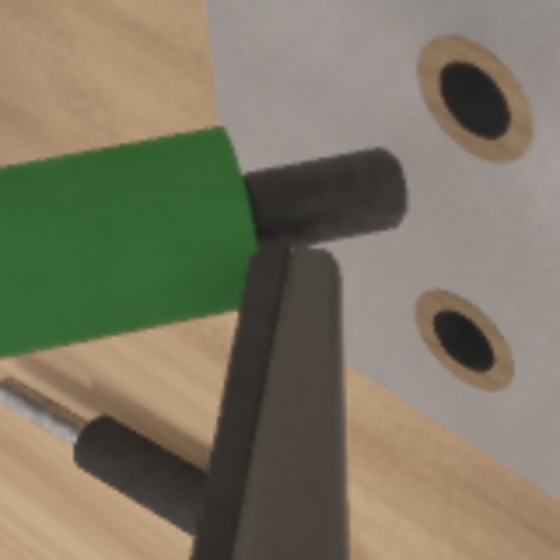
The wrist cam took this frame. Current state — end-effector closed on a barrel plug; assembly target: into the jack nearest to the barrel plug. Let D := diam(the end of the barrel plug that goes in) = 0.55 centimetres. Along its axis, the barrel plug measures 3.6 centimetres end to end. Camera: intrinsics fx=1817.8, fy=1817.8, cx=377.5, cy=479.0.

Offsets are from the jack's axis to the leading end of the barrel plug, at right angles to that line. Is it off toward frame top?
No
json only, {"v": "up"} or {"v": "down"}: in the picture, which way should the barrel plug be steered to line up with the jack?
{"v": "up"}
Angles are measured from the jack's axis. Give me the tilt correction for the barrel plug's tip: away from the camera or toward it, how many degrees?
Away from the camera, 20°
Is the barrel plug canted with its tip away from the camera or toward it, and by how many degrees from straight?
Tip toward the camera, 20°
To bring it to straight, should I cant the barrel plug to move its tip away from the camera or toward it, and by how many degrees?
Tip away from the camera, 20°
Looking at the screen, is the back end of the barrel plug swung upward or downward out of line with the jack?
upward
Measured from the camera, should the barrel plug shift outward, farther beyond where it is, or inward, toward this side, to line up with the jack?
Inward
